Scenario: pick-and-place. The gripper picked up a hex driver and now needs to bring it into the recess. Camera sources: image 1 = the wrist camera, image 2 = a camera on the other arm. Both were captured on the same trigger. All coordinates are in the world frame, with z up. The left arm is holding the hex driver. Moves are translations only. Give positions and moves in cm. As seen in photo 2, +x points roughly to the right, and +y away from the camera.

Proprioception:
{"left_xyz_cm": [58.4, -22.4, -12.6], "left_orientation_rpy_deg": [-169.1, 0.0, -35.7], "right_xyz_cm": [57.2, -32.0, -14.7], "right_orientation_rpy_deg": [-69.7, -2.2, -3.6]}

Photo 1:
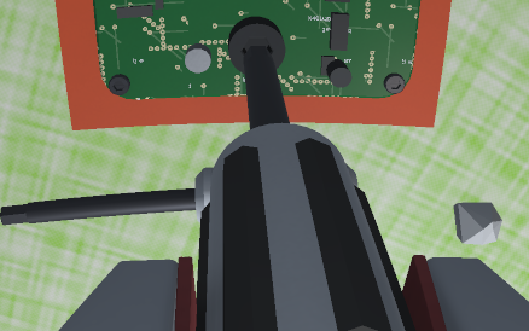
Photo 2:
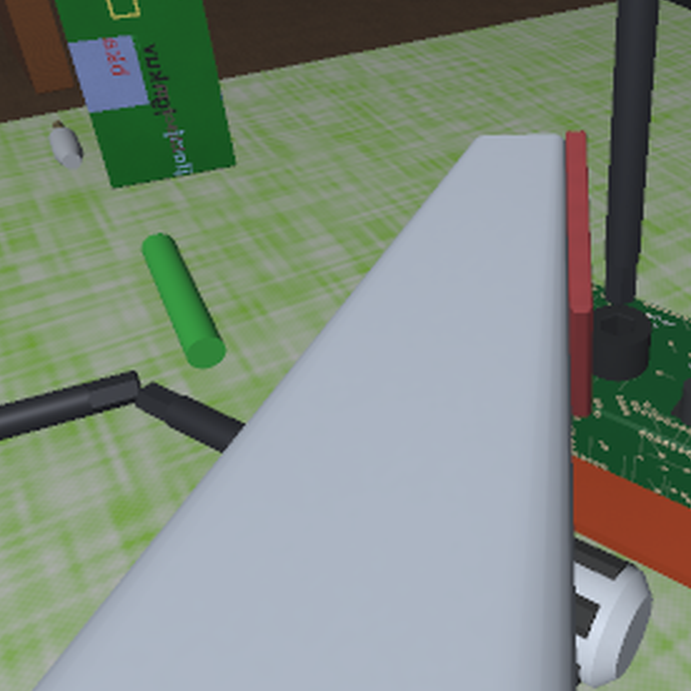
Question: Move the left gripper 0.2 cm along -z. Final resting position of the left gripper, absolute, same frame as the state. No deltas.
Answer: [58.4, -22.4, -12.8]
